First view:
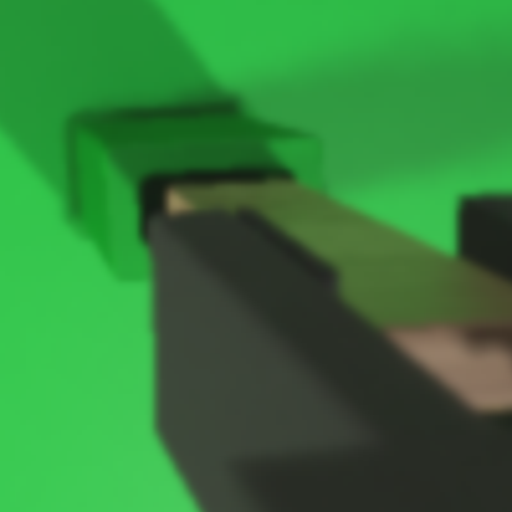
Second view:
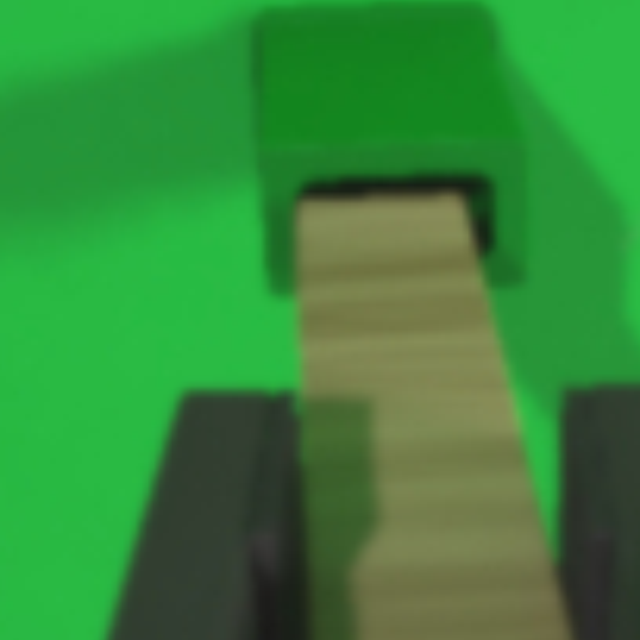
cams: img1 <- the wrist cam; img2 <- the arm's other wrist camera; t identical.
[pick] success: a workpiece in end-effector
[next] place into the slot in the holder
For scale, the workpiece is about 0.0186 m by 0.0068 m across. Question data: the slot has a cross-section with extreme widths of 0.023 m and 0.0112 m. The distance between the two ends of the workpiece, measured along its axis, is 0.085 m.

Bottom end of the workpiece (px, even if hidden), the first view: (234, 208)
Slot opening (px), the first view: (218, 208)
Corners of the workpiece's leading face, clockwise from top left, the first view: (171, 191), (295, 184), (296, 226), (173, 233)
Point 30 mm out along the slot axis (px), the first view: (268, 243)
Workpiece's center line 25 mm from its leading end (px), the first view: (277, 236)
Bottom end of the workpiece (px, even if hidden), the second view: (379, 224)
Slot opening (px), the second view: (396, 219)
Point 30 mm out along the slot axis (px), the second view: (417, 344)
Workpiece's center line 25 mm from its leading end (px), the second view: (393, 326)
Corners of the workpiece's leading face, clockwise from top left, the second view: (300, 204), (456, 197), (456, 244), (303, 251)
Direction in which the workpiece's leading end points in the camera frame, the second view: [-0.10, -0.59, 0.80]
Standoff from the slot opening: 1 mm
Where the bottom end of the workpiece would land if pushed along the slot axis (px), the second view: (379, 220)
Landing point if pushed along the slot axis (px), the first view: (233, 207)
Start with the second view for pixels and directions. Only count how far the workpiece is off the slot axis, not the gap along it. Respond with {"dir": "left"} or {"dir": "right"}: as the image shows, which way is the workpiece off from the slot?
{"dir": "left"}
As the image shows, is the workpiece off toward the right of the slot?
No
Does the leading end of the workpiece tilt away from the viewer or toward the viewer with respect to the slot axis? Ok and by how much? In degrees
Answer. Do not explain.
0.0°
